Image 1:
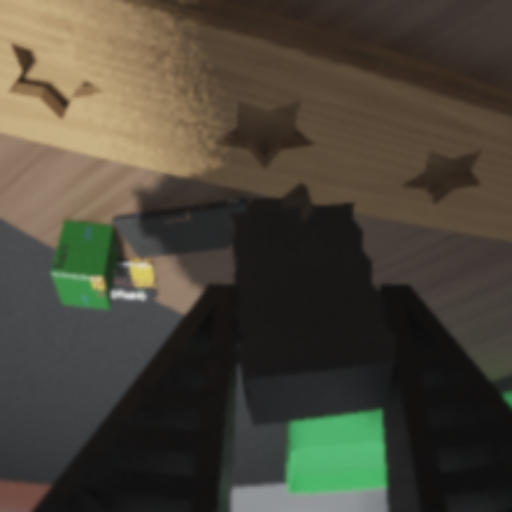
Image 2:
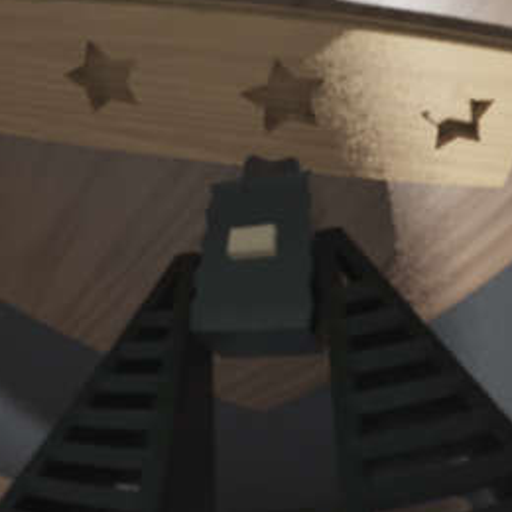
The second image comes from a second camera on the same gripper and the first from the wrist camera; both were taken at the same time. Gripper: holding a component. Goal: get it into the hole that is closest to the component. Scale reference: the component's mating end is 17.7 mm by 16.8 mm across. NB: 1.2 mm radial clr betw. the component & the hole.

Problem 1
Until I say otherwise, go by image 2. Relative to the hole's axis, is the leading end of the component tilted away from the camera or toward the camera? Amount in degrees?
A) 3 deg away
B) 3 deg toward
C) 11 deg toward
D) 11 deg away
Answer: C
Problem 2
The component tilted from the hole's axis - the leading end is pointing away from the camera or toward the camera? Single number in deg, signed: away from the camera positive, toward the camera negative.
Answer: -11
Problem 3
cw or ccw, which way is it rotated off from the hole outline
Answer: ccw
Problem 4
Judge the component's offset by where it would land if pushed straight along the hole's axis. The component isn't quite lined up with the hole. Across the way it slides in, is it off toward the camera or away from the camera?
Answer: away
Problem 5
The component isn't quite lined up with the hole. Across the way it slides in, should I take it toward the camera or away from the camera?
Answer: toward
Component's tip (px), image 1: (288, 213)
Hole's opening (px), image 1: (266, 133)
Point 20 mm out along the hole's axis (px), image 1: (267, 206)
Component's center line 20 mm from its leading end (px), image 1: (303, 298)
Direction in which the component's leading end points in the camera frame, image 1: [-0.10, -0.53, 0.84]
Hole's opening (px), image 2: (284, 98)
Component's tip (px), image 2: (271, 174)
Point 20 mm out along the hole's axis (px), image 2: (285, 144)
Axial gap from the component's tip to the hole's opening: 24.4 mm
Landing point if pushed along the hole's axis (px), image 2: (274, 114)
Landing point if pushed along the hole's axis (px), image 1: (283, 119)
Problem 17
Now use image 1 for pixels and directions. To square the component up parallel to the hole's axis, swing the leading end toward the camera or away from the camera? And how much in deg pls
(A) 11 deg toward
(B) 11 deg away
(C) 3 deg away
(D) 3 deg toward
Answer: A
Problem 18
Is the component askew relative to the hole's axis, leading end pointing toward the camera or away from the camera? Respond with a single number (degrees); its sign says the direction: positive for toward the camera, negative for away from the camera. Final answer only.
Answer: -11
